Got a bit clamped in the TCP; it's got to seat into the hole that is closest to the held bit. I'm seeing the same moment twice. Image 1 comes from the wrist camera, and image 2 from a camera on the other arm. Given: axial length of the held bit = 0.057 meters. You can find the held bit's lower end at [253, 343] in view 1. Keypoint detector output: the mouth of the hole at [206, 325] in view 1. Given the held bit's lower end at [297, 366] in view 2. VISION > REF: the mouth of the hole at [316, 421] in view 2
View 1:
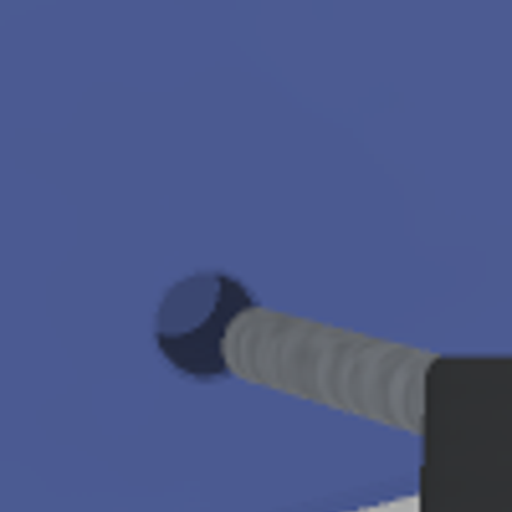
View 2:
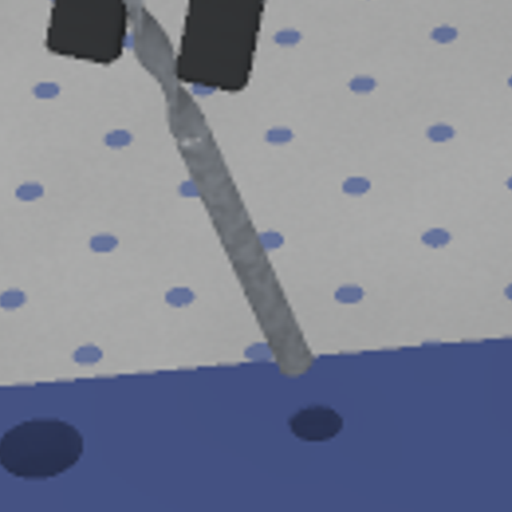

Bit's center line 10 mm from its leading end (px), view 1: [352, 372]
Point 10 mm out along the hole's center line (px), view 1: [234, 355]
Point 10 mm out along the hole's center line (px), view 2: [309, 335]
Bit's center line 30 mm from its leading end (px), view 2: [173, 94]
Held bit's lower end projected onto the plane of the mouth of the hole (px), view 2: [302, 420]
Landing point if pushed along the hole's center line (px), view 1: [235, 324]

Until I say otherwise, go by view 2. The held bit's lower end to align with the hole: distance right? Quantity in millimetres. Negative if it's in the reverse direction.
1.2

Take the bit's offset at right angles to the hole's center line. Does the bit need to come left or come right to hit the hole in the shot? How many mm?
Right, 1.2 mm

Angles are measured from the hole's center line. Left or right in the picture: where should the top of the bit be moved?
Right

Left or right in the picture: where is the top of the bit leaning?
Left

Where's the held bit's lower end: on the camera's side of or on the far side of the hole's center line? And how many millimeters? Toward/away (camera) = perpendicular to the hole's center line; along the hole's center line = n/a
Far side, 0.3 mm

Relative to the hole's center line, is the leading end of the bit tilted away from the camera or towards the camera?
Towards

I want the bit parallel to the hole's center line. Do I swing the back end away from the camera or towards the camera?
Towards
